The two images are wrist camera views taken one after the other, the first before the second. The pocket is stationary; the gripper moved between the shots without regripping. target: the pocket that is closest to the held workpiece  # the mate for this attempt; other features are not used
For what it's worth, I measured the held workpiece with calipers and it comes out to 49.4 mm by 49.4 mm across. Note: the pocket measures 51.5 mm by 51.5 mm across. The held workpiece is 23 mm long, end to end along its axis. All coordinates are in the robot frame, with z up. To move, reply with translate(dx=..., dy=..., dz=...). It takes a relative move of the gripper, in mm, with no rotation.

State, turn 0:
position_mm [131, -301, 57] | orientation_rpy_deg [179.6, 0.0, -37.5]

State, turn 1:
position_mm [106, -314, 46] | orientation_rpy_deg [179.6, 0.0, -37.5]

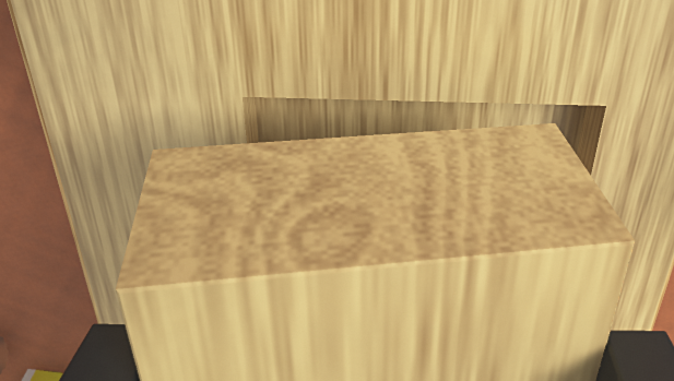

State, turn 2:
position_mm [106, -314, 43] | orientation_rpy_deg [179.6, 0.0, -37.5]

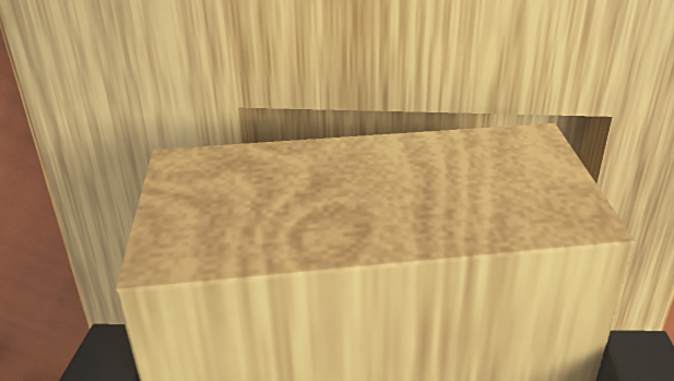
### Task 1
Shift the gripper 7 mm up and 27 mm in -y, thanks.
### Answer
translate(dx=0, dy=-27, dz=7)
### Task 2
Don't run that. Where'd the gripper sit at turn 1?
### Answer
[106, -314, 46]
